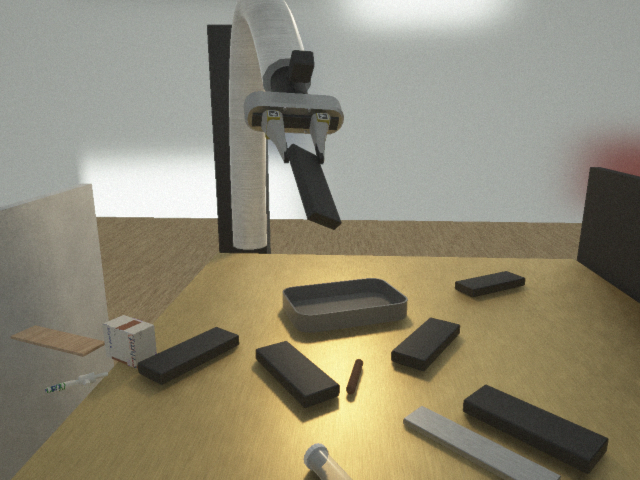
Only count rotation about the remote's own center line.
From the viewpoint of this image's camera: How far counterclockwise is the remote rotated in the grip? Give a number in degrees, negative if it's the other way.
-31

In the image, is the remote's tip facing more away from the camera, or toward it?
Toward
